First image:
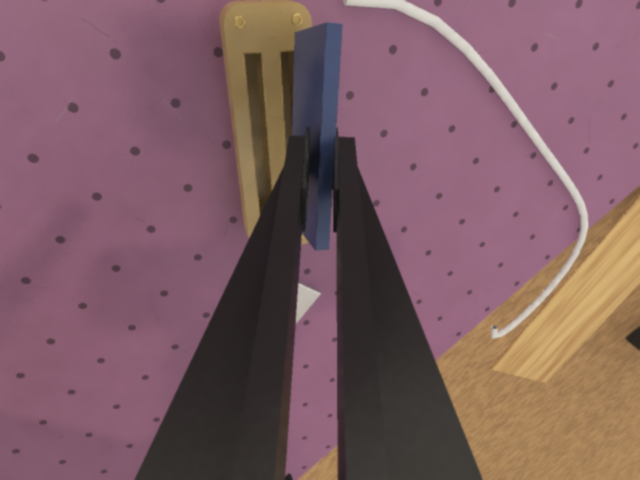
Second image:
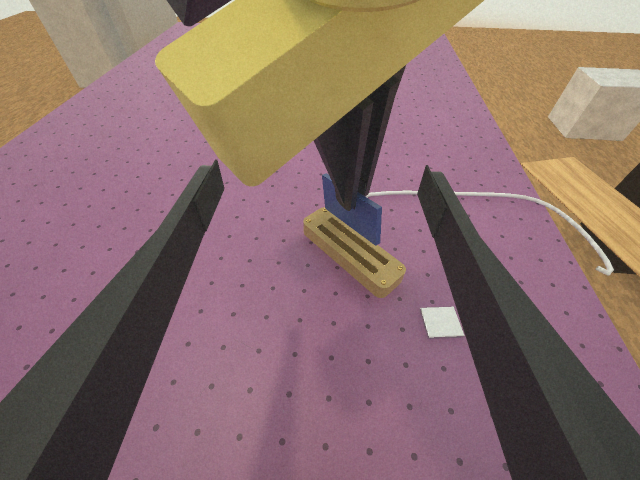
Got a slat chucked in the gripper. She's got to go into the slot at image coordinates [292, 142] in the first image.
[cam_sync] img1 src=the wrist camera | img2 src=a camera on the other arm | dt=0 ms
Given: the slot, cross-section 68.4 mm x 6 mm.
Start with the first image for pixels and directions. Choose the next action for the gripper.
Tilt the slat's back end 10° toward the bottom of the picture, pivoting on its leading end. Twist it 7° counterclockwise, as seen from its back end. Shift the slat 1 mm right and 8 mm toward the bottom of the picture. Then push it straight in.
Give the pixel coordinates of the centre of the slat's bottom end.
[298, 132]
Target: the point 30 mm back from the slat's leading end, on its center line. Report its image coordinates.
[322, 144]
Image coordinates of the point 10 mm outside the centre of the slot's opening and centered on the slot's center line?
[299, 150]
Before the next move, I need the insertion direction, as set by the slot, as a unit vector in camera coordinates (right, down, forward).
[-0.29, -0.51, 0.81]
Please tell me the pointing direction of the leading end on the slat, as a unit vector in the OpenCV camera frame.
[-0.30, -0.35, 0.89]
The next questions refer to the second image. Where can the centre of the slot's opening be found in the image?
[356, 239]
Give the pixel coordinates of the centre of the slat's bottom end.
[350, 224]
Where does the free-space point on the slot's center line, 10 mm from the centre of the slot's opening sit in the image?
[357, 231]
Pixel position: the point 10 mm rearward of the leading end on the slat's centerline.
[350, 215]
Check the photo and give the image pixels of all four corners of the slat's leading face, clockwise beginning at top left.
[325, 208], [329, 206], [380, 243], [375, 246]
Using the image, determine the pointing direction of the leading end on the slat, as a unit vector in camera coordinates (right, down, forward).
[0.09, 0.75, 0.66]
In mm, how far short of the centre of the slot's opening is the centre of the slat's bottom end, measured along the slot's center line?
13 mm
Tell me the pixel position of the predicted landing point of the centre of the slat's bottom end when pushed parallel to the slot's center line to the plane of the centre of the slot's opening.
[349, 234]
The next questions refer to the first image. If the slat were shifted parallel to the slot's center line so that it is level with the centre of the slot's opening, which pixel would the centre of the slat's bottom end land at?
[290, 122]
